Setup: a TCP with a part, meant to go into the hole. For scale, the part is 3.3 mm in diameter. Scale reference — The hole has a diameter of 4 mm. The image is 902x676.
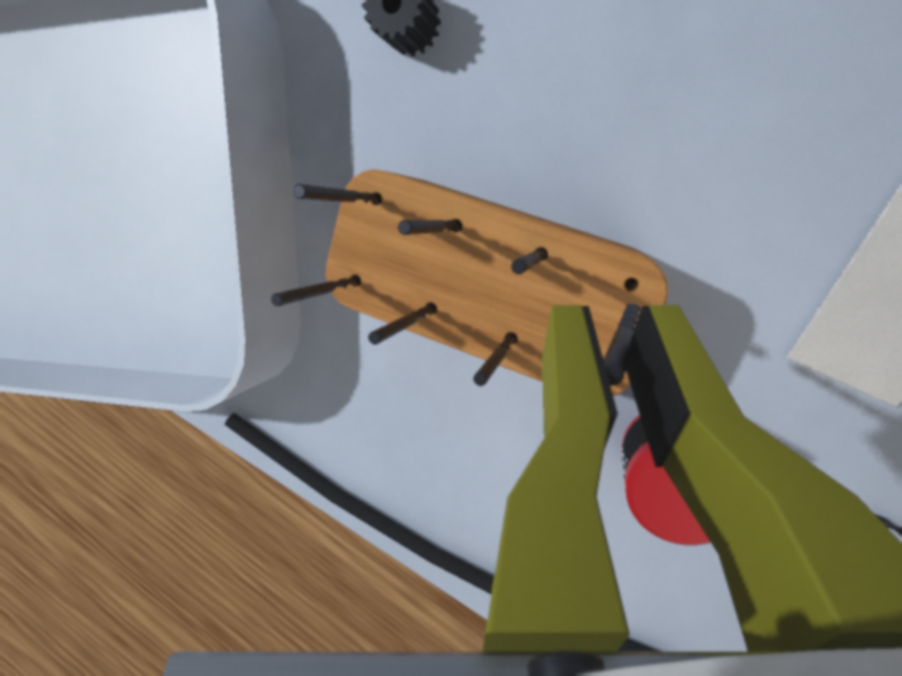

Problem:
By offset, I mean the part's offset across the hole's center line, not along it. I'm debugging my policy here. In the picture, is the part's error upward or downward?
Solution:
Downward

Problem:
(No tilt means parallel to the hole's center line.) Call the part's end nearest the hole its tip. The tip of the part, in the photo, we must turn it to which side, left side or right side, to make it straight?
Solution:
left

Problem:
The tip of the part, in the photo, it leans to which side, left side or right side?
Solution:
right

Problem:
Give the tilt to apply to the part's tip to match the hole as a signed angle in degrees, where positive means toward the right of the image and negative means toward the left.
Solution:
-6°

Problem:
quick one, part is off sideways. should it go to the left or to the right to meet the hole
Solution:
to the right

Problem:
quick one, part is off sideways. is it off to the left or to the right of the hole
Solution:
to the left

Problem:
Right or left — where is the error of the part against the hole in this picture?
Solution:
Left
